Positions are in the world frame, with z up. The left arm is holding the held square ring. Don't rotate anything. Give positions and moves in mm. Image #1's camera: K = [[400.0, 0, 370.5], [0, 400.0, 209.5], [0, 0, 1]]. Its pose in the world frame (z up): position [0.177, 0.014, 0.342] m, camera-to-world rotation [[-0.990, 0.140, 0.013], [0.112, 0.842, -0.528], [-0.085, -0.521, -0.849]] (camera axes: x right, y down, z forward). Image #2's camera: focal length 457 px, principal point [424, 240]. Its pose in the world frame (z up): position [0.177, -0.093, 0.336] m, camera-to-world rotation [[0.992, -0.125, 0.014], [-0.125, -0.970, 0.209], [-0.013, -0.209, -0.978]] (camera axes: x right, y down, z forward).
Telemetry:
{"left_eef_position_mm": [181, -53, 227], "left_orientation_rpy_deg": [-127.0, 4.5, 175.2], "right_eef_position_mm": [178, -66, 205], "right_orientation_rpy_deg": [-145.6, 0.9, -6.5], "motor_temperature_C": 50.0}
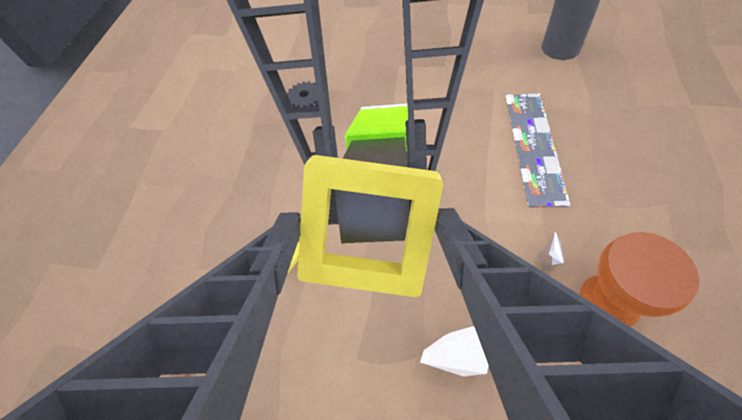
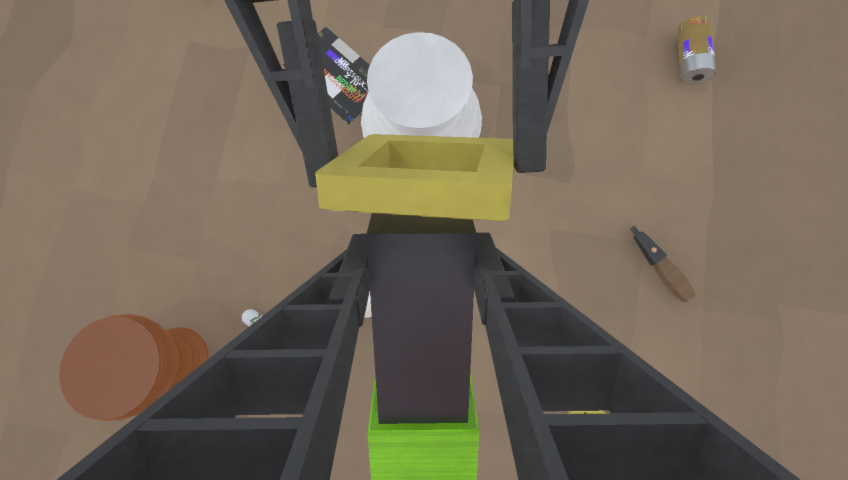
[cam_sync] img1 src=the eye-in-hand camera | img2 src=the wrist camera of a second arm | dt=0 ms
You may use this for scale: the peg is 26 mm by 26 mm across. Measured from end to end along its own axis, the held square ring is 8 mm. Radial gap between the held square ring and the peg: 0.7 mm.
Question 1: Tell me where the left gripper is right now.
[181, -53, 227]

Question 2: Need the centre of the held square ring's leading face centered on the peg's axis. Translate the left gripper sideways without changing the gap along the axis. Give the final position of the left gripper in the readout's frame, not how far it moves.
[179, -54, 229]

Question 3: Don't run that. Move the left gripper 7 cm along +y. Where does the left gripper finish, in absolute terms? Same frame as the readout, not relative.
[181, 17, 227]

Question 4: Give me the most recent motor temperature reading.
50.0 C
